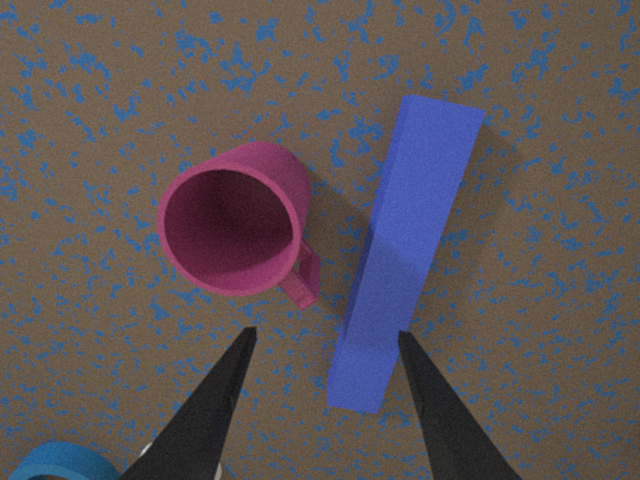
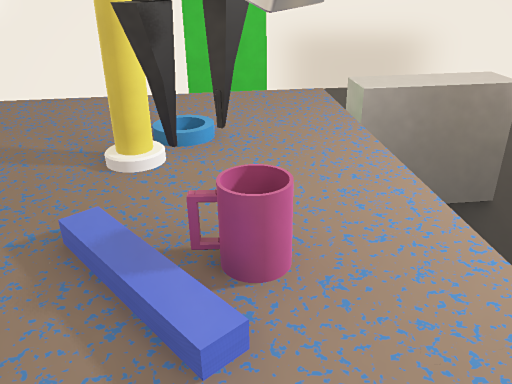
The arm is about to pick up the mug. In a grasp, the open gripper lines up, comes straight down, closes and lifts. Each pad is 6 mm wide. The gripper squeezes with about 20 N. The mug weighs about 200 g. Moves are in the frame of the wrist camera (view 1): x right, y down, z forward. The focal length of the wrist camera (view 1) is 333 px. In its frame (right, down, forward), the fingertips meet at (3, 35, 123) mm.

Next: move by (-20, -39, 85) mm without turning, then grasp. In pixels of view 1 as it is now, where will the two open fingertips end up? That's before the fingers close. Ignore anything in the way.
(250, 231) and (333, 233)

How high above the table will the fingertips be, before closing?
49 mm

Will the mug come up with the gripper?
Yes

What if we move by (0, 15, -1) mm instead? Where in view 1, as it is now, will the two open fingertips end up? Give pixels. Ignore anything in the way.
(256, 374) and (398, 379)

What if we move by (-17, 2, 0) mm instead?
(210, 337) and (351, 341)
